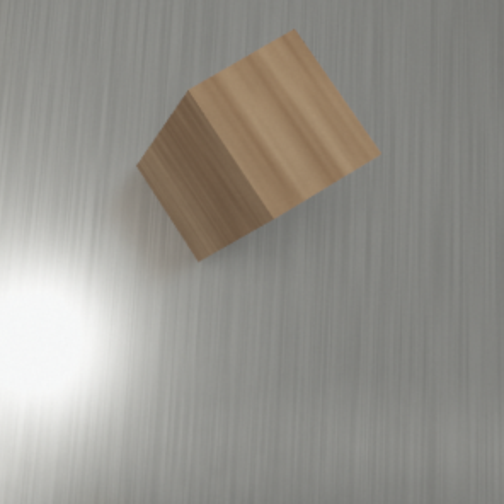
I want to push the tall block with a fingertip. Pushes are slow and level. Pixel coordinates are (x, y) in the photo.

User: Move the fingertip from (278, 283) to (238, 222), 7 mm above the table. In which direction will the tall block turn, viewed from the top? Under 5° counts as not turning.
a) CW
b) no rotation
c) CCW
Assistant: b
